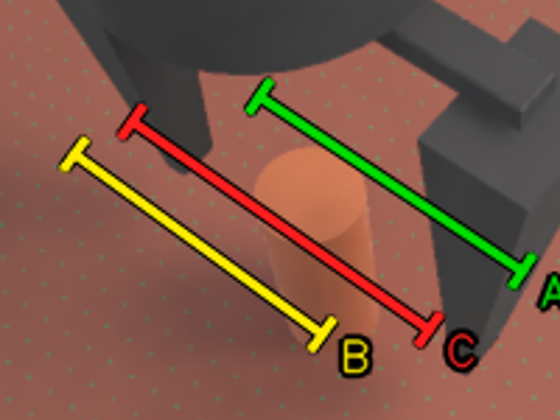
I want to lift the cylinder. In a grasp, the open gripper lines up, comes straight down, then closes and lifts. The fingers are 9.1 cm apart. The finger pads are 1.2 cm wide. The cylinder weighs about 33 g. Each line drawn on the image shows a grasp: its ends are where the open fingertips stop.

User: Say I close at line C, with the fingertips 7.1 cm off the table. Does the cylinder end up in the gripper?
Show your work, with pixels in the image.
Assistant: Open fingertips: (132, 121) and (429, 329)
Way in: clear.
Between the pads: nothing. They close 0.6 cm short of it.
Answer: No.
